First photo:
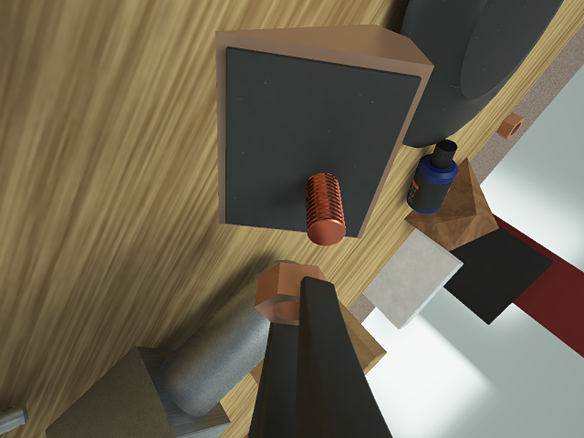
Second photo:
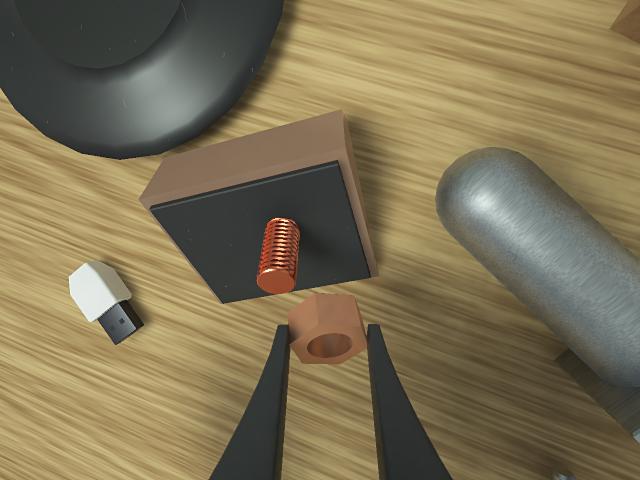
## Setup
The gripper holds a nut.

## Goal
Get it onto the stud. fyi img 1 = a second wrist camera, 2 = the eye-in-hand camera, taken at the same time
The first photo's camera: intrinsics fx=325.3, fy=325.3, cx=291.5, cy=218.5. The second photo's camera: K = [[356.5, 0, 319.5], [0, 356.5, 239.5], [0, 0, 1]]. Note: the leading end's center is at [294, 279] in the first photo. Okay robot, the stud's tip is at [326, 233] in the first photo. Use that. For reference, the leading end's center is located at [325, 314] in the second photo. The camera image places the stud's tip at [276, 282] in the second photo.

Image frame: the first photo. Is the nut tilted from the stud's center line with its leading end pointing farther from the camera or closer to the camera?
closer
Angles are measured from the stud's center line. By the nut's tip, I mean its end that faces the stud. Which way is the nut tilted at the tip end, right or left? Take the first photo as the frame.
Right
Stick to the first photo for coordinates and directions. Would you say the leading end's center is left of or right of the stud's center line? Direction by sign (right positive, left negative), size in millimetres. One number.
-9
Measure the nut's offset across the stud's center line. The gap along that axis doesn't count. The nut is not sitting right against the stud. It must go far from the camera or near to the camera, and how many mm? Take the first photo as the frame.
Near to the camera, by 9 mm.
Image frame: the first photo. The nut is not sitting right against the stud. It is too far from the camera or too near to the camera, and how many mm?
Too far from the camera, by 9 mm.
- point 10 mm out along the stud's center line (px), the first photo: [329, 265]
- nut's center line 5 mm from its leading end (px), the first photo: [293, 297]
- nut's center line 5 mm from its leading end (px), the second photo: [328, 332]
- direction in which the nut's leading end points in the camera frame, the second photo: [-0.11, -0.68, 0.72]
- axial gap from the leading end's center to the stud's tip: 7 mm
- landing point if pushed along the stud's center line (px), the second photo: [325, 291]
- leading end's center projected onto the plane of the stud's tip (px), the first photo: [294, 258]
